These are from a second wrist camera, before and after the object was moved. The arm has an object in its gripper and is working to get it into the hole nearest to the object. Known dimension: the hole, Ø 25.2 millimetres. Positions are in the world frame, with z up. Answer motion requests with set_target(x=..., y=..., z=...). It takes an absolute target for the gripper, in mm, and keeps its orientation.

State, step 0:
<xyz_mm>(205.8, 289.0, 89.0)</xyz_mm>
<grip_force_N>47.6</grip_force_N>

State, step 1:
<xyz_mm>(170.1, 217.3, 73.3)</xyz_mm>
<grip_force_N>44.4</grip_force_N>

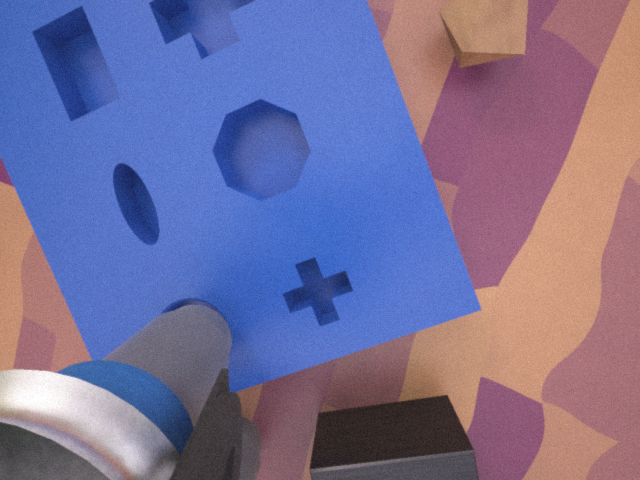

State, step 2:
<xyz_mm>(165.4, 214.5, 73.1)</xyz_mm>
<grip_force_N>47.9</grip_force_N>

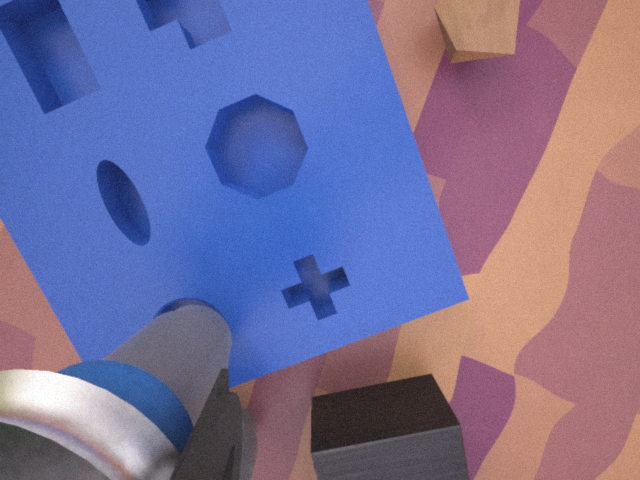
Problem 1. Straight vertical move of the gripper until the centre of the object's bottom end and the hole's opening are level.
set_target(x=165.4, y=214.5, z=65.7)
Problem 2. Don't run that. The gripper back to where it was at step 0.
set_target(x=205.8, y=289.0, z=89.0)
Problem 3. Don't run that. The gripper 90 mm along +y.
set_target(x=165.4, y=304.5, z=73.1)
